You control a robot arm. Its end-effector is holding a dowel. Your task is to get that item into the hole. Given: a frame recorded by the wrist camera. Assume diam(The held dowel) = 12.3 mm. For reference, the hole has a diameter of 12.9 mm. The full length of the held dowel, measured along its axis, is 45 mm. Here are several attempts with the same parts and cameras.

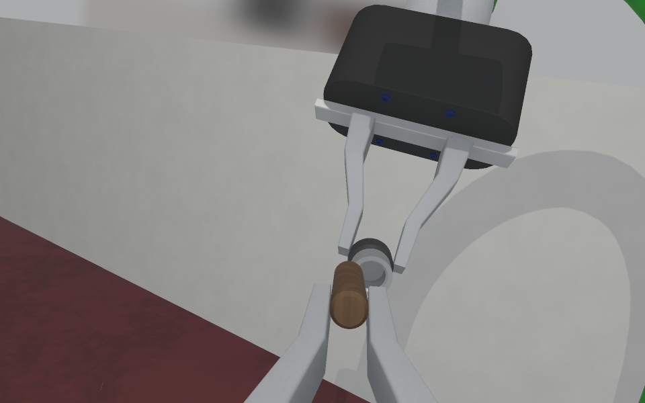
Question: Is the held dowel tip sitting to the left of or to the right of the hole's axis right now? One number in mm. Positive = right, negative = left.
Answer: -9.8
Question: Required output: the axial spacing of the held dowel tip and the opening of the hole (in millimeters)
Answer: 9.0 mm

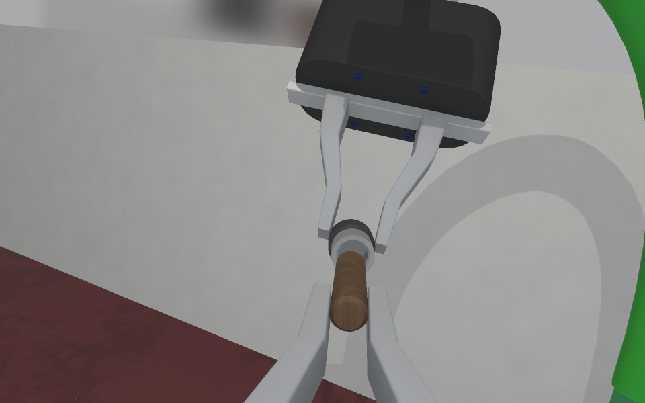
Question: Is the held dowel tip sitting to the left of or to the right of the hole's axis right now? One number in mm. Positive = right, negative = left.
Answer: -1.6
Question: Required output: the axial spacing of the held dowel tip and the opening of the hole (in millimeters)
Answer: 6.2 mm

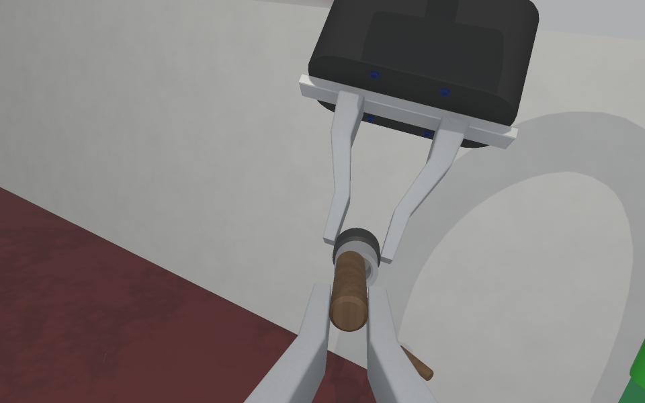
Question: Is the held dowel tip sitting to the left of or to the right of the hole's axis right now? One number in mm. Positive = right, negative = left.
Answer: -2.4
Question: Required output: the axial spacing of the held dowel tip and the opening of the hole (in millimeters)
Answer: 1.3 mm

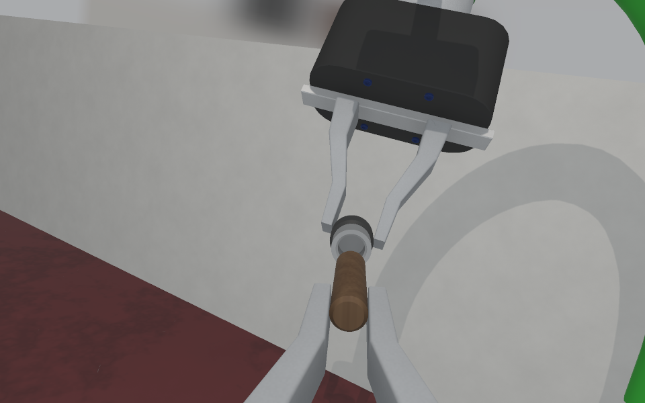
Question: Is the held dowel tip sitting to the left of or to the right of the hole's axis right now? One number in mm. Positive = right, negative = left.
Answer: 0.0
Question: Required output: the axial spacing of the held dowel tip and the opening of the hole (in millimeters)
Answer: 19.3 mm

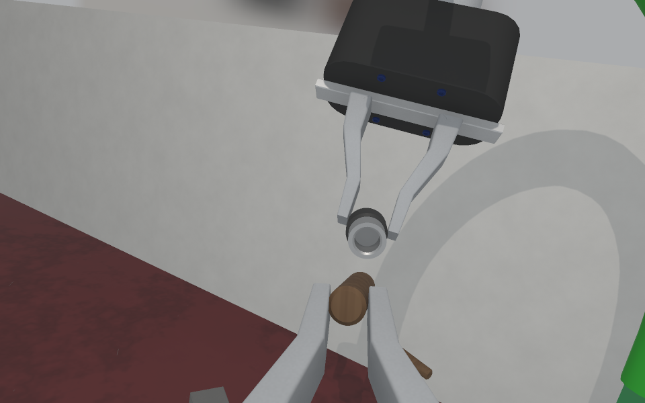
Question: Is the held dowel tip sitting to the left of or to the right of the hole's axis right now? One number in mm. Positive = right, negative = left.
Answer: -3.9
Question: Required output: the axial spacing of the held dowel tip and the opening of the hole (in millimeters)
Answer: 31.4 mm

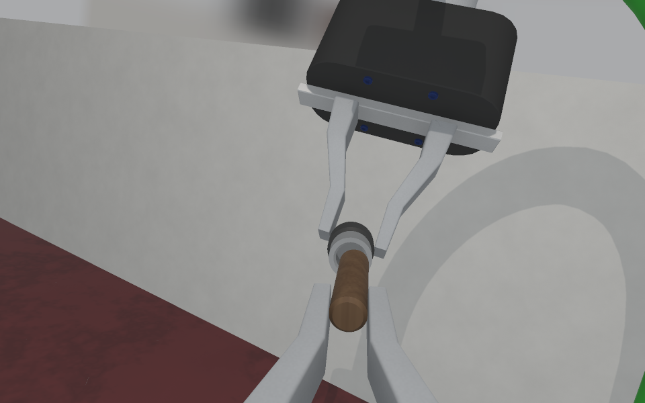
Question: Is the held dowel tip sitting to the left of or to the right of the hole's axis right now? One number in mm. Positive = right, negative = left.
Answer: 1.7
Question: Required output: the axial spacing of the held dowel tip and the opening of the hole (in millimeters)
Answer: 6.0 mm

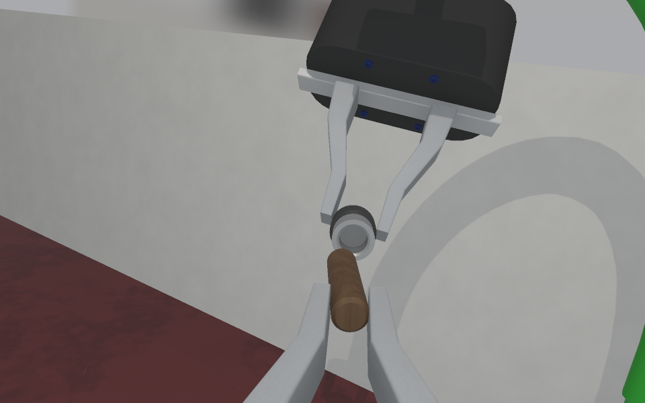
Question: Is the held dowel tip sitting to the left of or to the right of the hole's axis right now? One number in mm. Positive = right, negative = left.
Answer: -5.1
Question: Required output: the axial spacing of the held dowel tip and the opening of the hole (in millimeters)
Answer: 8.6 mm

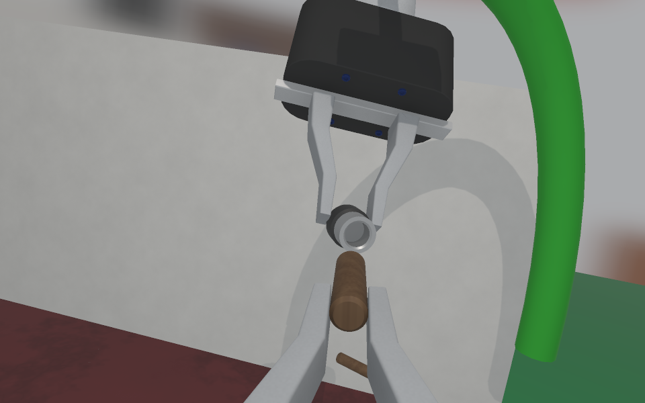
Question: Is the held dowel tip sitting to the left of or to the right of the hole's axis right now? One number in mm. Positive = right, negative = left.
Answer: -11.6
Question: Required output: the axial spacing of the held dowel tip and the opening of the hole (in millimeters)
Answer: 26.9 mm
